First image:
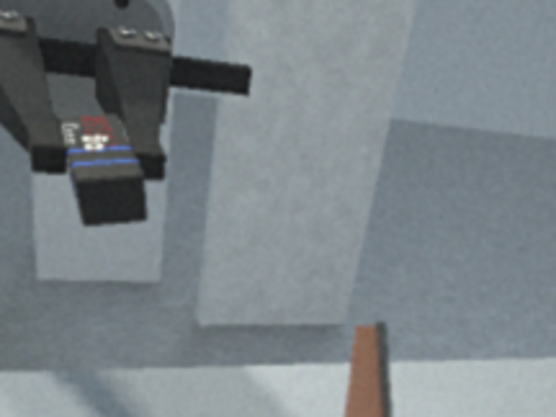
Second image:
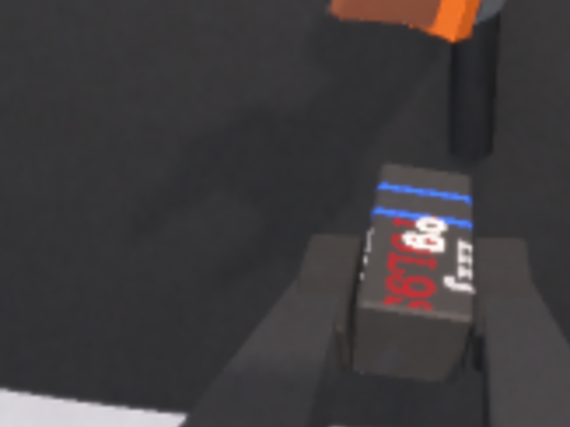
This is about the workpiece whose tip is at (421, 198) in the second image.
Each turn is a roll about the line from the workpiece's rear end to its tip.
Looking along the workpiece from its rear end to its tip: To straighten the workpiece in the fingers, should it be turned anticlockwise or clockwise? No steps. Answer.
Anticlockwise
